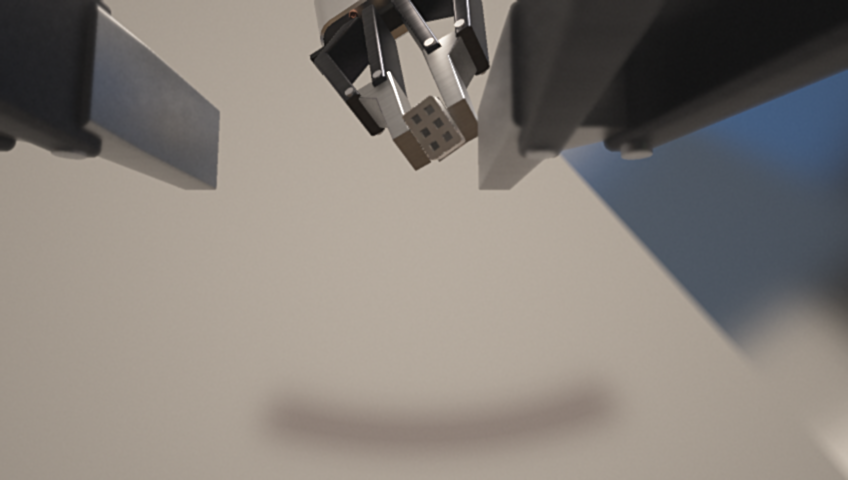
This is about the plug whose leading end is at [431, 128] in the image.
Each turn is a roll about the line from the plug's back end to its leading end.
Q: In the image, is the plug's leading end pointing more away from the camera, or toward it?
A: toward
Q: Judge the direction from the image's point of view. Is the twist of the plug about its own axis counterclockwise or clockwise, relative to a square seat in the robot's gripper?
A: counterclockwise
